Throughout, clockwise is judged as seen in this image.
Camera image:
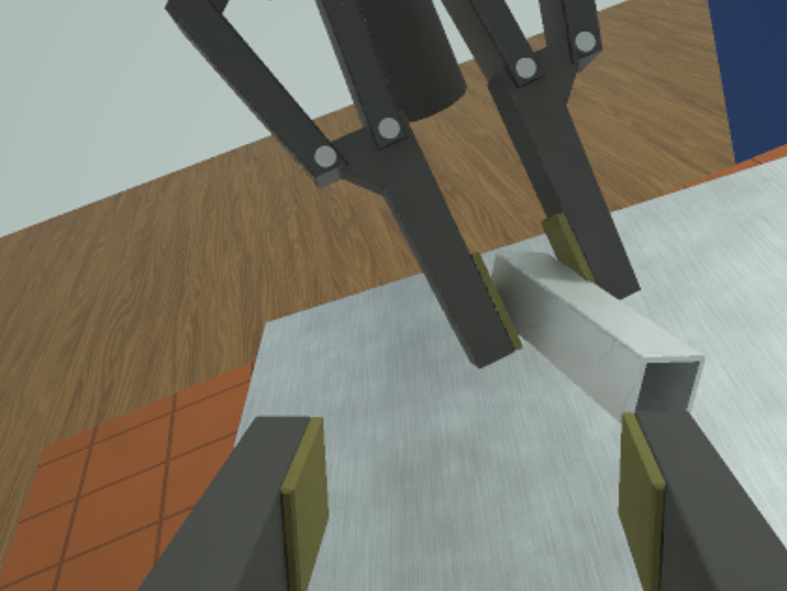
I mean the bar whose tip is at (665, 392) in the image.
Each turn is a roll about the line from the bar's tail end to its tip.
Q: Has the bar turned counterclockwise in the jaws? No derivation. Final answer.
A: no
